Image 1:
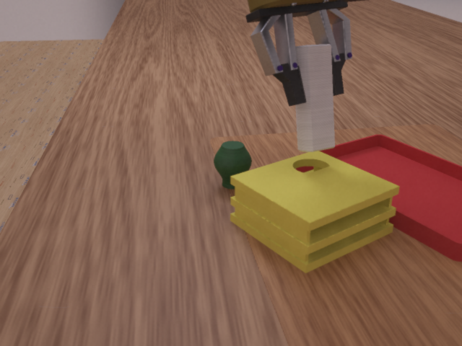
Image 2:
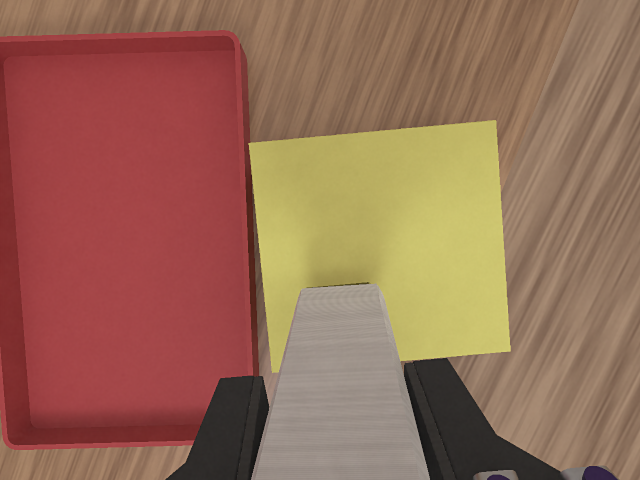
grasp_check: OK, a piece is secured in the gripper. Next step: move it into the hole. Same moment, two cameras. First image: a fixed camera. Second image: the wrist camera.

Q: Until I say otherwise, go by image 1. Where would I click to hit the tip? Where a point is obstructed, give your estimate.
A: [316, 149]
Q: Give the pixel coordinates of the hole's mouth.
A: [311, 166]
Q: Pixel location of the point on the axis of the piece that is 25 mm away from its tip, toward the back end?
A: [315, 119]
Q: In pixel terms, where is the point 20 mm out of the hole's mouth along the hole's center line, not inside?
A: [313, 144]
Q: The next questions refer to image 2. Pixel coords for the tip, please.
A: [340, 307]
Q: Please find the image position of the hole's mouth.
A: [339, 307]
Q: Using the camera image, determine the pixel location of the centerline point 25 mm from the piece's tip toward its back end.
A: [340, 350]
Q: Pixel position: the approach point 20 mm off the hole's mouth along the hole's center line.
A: [342, 322]
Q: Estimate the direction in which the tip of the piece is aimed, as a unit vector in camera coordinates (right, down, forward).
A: [0.06, -0.31, 0.95]
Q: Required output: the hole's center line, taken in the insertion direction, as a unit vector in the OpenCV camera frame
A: [0.00, -0.06, 1.00]
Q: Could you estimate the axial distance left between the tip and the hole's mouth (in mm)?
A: 17.2
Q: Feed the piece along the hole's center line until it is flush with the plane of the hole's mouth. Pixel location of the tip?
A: [338, 296]
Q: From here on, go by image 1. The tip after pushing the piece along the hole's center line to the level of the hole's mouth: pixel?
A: [315, 167]
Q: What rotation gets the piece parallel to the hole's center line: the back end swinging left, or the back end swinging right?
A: Right
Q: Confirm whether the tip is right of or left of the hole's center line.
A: Right
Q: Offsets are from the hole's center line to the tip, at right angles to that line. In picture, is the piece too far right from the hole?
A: Yes
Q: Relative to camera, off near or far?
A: Near
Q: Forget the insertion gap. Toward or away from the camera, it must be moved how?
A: Away from the camera
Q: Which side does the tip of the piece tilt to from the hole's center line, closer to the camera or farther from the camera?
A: Closer
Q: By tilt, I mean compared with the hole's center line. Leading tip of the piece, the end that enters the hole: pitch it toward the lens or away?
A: Away
